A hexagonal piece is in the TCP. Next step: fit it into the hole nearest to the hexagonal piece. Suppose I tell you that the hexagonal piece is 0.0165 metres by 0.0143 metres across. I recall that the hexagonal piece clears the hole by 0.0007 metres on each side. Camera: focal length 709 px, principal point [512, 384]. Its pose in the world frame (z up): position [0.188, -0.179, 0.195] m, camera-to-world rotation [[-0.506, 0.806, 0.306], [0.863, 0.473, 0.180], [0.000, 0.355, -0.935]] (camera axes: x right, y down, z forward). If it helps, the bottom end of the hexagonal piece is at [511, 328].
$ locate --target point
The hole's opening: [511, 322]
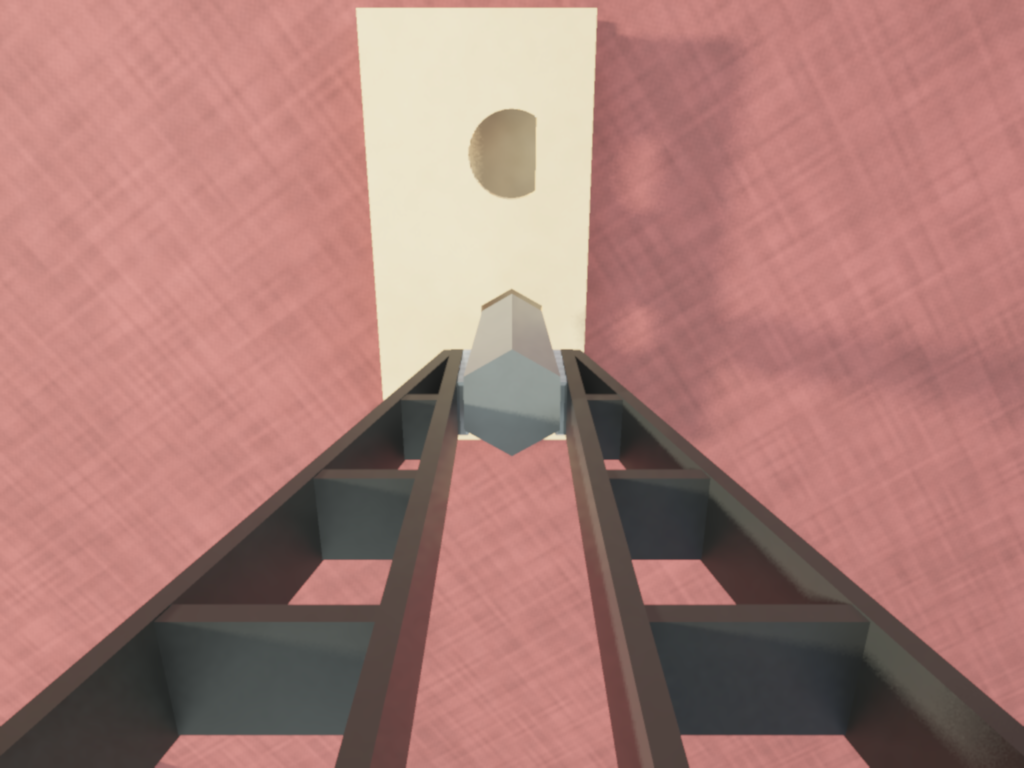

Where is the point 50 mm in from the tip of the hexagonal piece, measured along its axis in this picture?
[512, 377]
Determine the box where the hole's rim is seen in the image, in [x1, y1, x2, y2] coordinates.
[481, 290, 542, 354]
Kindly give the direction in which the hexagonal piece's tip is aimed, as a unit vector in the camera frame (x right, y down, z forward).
[0.00, -0.24, 0.97]
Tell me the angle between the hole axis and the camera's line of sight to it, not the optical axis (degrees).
15.9°
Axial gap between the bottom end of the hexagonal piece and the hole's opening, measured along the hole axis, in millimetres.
12.0 mm
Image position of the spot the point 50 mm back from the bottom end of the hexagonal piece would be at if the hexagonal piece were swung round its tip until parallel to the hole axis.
[511, 409]
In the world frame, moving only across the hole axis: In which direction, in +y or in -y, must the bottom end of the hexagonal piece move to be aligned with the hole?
+y
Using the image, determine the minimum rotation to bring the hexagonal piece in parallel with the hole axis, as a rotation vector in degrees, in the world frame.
[-3, 6, 0]
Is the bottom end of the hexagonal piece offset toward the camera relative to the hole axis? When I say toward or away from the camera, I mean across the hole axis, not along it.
Yes
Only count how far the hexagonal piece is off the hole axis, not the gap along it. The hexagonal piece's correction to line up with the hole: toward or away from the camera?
Away
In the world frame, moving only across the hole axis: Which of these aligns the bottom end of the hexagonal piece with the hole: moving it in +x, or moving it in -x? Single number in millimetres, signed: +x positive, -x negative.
+1.9
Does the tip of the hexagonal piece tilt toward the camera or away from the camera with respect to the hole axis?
Away
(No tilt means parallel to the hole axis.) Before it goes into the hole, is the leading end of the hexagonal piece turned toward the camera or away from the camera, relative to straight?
away
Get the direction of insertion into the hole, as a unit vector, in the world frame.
[0.00, 0.00, -1.00]
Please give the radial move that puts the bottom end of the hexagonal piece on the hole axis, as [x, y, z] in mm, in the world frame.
[1.9, 1.0, 0.0]
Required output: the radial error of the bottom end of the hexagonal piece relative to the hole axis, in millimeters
2.1 mm
